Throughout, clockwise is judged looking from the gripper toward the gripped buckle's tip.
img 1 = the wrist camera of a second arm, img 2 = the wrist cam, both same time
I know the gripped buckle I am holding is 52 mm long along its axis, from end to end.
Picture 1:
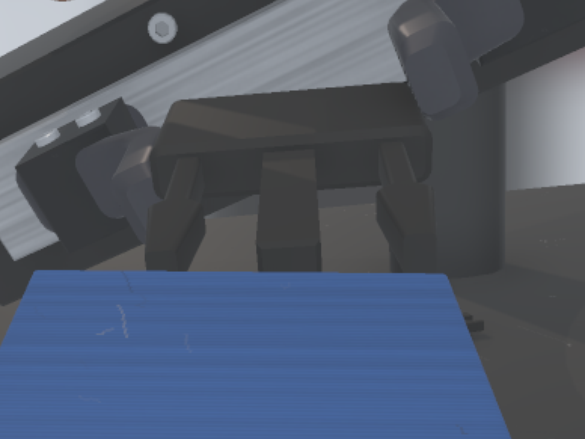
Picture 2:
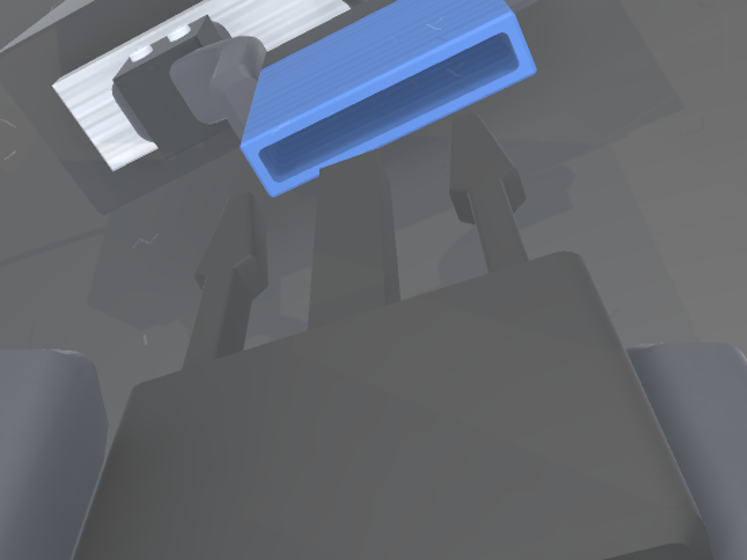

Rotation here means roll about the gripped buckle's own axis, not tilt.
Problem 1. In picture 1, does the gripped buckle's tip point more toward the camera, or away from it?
toward
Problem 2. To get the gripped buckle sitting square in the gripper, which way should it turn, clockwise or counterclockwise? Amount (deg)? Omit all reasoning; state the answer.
clockwise, 21°
